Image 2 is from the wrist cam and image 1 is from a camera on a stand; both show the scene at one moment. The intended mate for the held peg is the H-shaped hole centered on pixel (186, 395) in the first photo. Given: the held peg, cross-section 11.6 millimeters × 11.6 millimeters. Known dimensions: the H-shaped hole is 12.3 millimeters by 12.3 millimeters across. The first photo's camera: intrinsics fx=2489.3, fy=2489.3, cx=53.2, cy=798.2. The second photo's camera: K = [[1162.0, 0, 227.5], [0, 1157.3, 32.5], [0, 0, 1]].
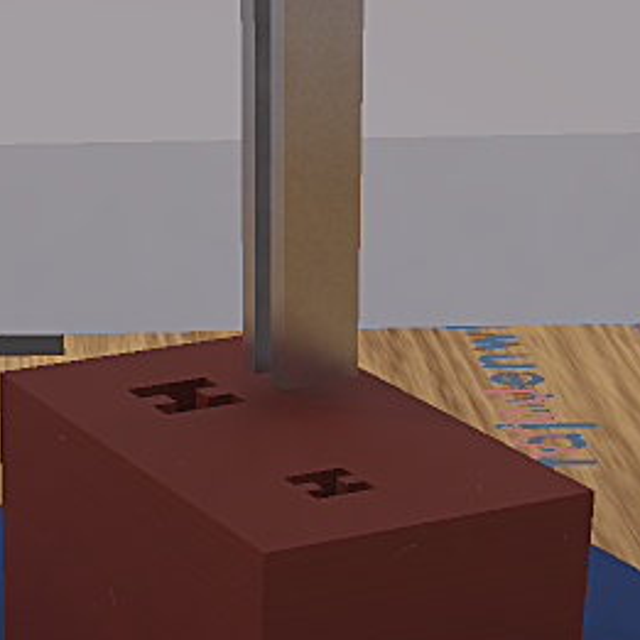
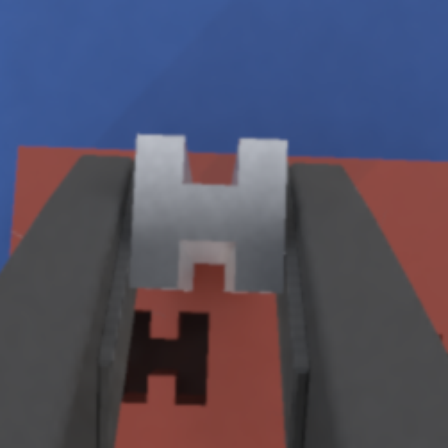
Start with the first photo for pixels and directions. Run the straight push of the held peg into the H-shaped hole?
Not yet. Move the held peg 15.6 mm left and 2.0 mm towards the camera. Then guide it straight in.
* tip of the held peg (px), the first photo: (299, 371)
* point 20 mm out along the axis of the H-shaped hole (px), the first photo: (187, 252)
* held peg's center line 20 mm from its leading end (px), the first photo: (300, 227)
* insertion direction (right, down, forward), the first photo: [0.01, 0.89, 0.46]
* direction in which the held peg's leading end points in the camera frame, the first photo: [0.04, 0.88, 0.46]
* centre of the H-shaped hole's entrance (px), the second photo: (162, 357)
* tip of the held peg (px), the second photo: (210, 247)
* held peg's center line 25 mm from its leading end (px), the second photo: (209, 239)
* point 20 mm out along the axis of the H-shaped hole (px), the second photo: (156, 361)
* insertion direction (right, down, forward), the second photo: [-0.02, 0.25, 0.97]
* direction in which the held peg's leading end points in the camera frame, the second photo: [-0.01, 0.22, 0.98]
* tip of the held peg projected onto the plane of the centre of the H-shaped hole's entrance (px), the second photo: (210, 249)
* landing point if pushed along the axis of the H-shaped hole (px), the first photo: (299, 392)
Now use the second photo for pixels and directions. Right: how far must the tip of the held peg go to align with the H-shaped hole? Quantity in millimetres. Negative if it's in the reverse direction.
-6.3
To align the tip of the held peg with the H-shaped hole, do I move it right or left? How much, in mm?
6.3 mm left
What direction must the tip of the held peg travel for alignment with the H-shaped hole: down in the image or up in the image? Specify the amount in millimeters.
14.4 mm down
